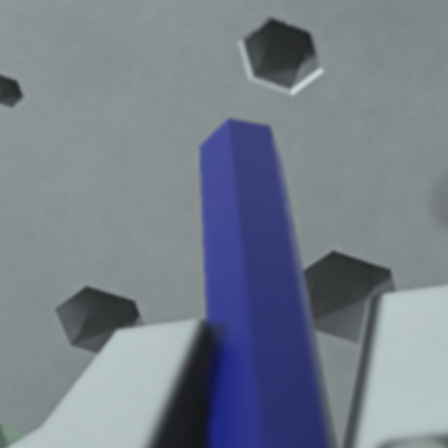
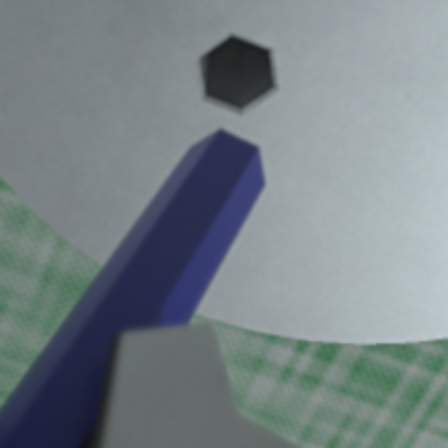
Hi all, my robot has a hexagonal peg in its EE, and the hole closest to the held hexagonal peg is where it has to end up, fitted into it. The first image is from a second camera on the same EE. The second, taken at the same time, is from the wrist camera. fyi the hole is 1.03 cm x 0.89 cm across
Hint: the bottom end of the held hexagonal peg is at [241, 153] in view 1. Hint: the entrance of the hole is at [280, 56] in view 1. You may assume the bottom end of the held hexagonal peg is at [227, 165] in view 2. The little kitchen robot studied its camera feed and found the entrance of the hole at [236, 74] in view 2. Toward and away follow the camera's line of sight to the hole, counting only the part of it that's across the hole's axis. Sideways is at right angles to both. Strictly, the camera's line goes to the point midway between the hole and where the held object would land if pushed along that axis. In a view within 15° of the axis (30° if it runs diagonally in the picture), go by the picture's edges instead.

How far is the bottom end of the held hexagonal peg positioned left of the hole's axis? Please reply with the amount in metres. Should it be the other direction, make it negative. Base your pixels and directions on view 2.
0.001
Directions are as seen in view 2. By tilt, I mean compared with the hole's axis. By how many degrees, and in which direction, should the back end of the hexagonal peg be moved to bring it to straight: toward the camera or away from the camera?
3°, toward the camera
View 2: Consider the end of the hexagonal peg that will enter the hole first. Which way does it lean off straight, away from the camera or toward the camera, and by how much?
Toward the camera, 3°
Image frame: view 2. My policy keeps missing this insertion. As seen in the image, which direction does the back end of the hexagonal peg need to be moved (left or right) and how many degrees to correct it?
Right, 17 degrees
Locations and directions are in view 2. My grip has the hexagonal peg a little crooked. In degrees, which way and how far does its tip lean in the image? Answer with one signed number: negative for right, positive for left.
-17°
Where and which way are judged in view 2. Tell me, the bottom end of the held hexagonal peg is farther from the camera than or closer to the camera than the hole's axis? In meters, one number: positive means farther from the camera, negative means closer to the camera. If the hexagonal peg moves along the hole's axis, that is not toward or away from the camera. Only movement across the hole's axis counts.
0.000
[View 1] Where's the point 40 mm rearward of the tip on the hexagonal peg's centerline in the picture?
[271, 408]
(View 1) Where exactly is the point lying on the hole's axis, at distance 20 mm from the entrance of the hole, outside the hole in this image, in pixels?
[244, 134]
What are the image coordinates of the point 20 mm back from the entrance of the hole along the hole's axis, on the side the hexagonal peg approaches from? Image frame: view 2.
[233, 148]
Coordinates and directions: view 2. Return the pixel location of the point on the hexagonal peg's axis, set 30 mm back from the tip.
[110, 349]
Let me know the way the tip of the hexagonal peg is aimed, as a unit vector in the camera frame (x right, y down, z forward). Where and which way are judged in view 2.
[0.31, -0.46, 0.83]
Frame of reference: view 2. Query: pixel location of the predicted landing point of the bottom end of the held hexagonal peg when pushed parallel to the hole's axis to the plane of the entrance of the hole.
[232, 74]
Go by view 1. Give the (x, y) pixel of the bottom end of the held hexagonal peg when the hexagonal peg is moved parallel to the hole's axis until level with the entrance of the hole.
[285, 56]
